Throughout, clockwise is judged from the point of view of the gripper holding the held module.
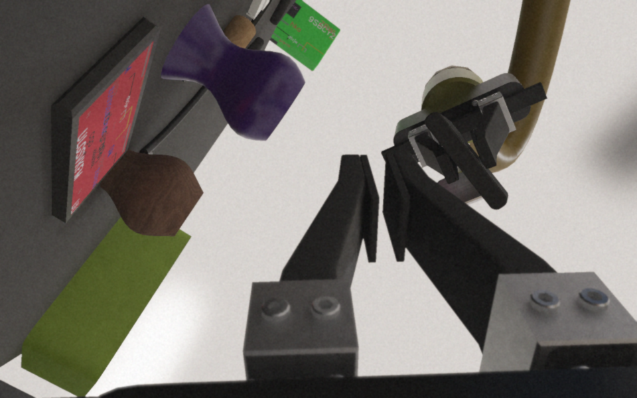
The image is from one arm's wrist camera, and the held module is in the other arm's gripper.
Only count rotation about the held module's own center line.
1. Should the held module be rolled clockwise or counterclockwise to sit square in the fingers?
counterclockwise
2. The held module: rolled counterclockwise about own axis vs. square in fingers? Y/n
no
